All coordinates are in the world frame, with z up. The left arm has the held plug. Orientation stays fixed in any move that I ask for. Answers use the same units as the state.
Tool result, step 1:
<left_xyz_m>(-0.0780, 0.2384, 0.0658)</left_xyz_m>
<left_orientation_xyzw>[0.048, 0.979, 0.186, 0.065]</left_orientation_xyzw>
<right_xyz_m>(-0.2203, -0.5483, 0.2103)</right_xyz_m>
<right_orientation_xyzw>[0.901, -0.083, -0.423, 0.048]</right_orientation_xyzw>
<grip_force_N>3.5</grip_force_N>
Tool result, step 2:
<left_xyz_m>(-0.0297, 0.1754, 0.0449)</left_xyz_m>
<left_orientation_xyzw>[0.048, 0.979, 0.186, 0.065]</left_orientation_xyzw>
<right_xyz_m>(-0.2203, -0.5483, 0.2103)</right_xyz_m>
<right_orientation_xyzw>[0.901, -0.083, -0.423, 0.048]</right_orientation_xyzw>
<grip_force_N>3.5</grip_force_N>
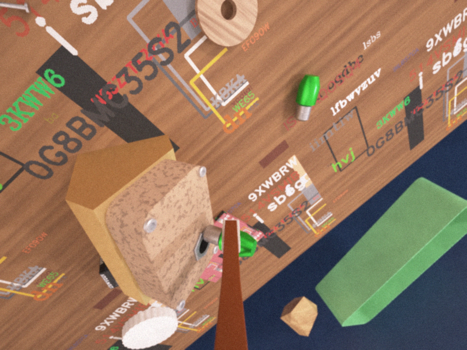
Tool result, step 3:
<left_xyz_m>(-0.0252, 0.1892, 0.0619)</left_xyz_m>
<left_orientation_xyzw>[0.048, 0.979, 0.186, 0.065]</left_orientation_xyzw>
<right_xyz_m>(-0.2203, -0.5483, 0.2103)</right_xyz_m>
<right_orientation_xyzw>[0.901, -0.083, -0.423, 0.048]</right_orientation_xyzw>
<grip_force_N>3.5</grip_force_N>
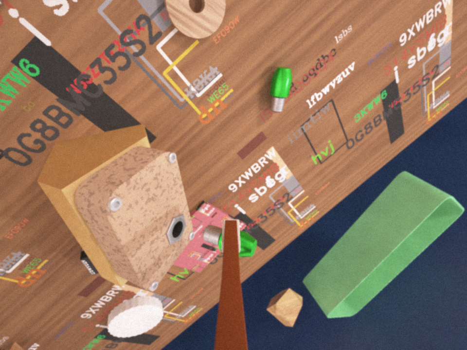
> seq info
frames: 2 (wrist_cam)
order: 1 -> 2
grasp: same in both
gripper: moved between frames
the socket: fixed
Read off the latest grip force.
3.5 N
